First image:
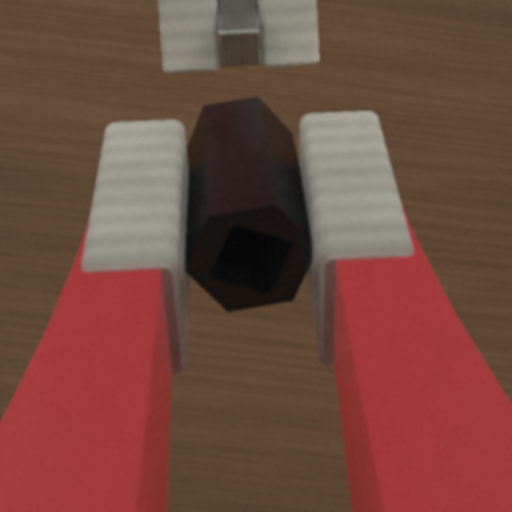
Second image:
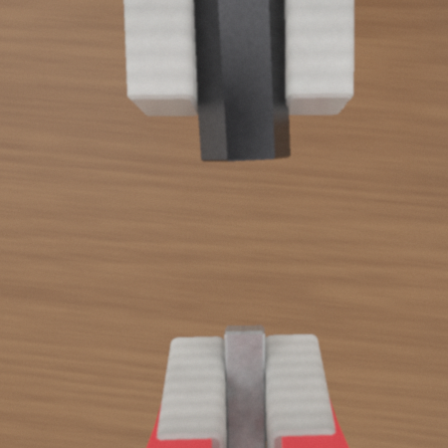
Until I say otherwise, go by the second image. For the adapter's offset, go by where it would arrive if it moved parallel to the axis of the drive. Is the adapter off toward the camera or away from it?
toward
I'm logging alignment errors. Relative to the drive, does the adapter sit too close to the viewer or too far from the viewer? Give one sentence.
It sits too close to the viewer.
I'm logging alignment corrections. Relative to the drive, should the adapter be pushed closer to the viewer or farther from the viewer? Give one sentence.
It should be pushed farther from the viewer.
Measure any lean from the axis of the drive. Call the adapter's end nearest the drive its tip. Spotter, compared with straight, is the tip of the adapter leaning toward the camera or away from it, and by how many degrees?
Away from the camera, 7°
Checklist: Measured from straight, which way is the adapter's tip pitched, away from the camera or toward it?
The tip is pitched 7° away from the camera.
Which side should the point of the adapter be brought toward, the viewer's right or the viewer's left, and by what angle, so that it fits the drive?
The viewer's left, 2°
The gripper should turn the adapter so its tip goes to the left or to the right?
So the tip goes to the left.
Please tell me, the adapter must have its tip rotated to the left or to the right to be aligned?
To the left.
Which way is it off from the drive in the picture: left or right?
Right
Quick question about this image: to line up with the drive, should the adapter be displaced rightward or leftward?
It should be displaced leftward.
